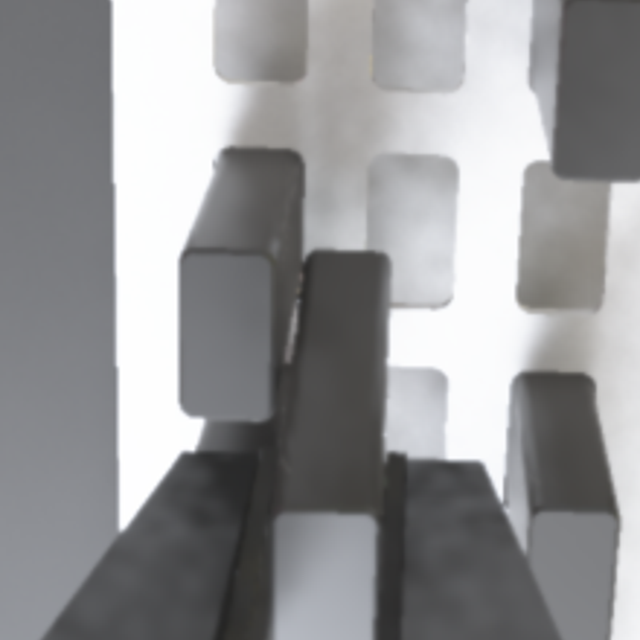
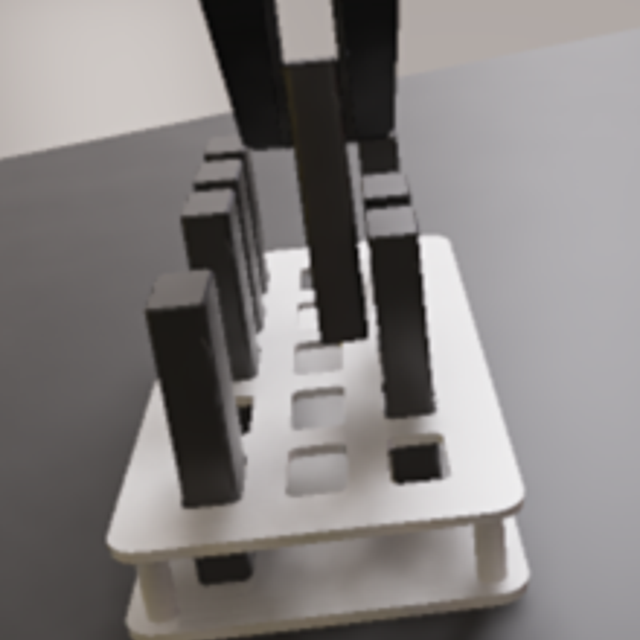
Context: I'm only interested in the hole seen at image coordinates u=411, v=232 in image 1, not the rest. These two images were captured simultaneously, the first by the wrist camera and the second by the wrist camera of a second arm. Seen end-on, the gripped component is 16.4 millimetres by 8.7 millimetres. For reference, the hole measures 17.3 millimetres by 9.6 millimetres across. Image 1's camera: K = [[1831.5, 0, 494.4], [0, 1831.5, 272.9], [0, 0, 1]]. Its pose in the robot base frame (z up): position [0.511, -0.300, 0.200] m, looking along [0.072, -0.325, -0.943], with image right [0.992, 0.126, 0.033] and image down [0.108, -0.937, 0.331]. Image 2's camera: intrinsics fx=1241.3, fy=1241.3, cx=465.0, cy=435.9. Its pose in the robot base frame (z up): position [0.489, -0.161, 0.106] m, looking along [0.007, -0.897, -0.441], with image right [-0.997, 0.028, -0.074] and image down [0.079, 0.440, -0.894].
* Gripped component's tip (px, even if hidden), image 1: (347, 321)
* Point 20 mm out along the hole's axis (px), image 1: (409, 298)
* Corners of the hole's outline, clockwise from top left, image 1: (368, 151), (460, 155), (453, 311), (363, 307)
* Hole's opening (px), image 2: (317, 407)
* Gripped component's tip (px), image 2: (345, 332)
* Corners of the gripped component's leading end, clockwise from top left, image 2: (323, 324), (366, 319), (367, 341), (322, 346)
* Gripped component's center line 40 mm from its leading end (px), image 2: (314, 99)
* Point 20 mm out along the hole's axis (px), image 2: (302, 299)
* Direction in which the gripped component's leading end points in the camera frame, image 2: [0.09, 0.94, 0.33]
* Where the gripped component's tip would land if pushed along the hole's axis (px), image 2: (352, 389)
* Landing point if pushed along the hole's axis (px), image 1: (351, 284)
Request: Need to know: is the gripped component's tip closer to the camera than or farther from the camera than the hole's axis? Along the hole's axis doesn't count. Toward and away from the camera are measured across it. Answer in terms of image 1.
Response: Farther
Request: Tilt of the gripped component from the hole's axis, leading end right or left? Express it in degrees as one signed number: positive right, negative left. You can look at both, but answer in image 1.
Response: -0.7
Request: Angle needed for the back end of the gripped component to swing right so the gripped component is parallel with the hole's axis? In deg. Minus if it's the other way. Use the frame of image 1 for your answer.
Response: -0.7
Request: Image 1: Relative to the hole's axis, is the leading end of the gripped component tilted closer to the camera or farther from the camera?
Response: Closer
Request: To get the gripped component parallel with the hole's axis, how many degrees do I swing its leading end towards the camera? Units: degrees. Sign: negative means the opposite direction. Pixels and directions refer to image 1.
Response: -6.8
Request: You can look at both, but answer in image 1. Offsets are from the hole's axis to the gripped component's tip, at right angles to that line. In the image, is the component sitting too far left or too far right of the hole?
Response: Left
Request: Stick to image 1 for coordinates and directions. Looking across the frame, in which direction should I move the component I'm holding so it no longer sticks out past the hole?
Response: To the right.
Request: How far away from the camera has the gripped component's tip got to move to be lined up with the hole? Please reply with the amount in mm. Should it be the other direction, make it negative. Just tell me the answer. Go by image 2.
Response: -5.8
